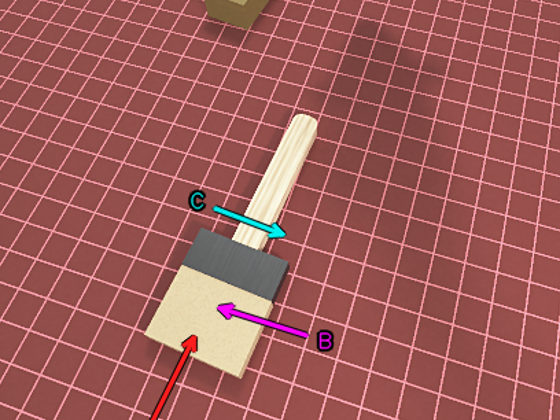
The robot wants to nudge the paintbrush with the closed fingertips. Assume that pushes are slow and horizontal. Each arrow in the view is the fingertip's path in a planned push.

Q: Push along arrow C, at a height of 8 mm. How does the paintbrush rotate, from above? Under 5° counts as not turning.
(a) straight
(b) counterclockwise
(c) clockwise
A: c
